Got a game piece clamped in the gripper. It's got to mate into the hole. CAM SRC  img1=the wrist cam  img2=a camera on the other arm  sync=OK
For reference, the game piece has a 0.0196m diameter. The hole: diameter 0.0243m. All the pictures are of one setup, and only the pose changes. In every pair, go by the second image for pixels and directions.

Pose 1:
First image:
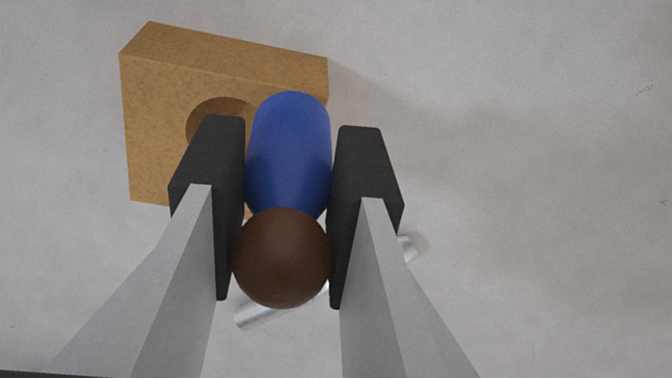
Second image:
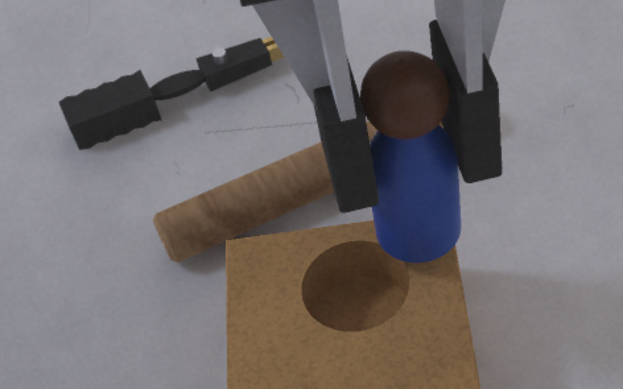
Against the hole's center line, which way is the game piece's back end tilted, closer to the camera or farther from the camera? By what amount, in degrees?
0 degrees
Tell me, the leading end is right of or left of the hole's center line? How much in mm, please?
Right, 15.9 mm
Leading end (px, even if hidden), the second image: (418, 228)

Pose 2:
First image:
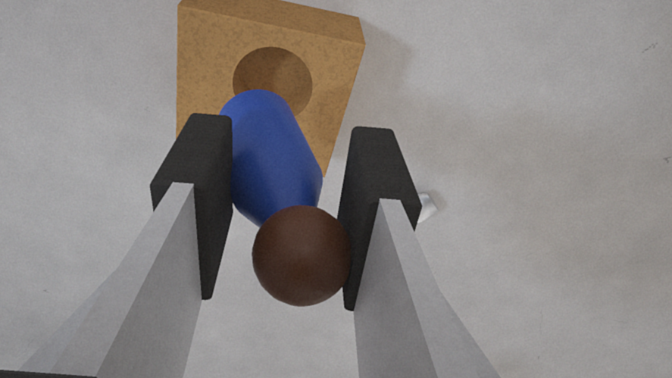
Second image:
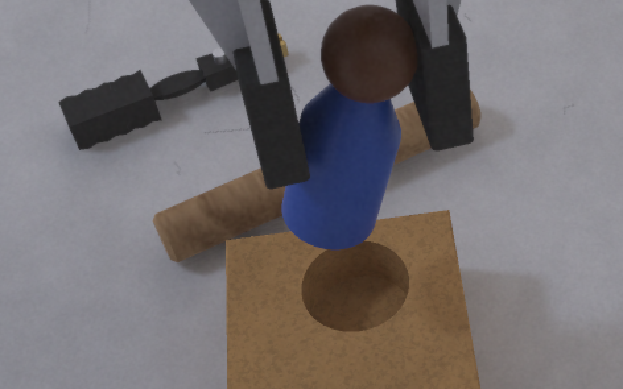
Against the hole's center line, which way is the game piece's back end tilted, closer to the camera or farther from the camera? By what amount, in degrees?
Farther, 1 degree
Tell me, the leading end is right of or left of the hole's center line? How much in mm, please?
Left, 2.6 mm
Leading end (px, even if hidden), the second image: (328, 213)
